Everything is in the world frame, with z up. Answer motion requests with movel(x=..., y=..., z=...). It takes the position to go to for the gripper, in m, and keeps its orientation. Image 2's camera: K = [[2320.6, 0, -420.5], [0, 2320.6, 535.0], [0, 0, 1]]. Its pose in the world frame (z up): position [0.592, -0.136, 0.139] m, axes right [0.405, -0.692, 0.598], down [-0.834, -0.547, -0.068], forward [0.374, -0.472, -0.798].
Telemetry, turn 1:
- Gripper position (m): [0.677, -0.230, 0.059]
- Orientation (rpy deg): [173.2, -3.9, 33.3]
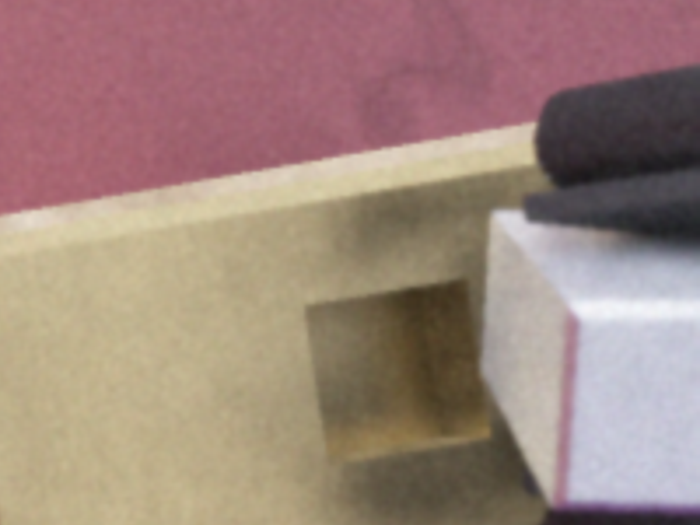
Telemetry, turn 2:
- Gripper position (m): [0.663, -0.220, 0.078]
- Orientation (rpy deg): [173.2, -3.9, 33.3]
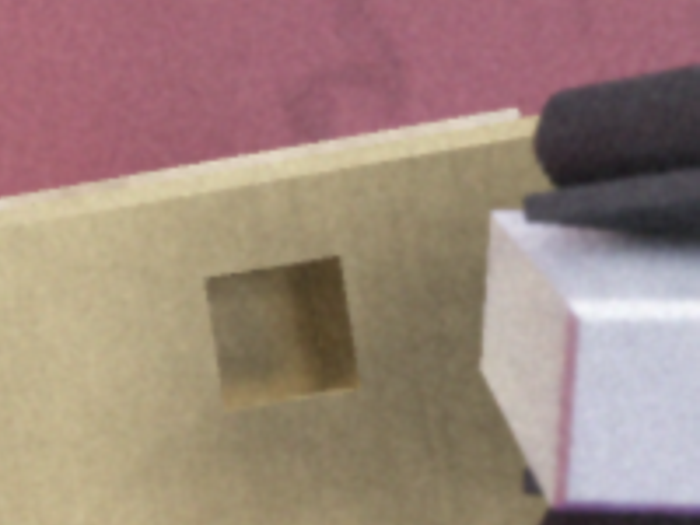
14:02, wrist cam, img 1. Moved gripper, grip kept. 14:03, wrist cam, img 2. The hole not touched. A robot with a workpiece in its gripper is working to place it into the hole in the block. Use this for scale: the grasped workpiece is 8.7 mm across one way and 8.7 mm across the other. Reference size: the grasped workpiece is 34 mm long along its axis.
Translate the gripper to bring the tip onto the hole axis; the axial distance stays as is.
movel(x=0.659, y=-0.215, z=0.073)

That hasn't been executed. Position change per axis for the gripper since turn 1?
[-0.014, 0.010, 0.019]

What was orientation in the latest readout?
[173.2, -3.9, 33.3]
